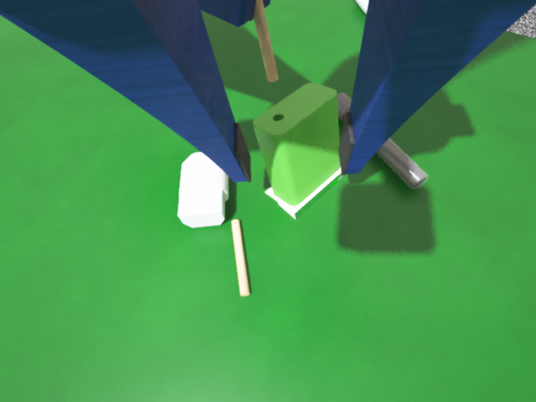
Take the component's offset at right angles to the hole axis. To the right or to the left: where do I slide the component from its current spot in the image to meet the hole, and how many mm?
To the left, 1.3 mm
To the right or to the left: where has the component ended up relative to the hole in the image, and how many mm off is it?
To the right, 1.3 mm
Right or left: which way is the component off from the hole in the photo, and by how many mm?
Right, 1.3 mm
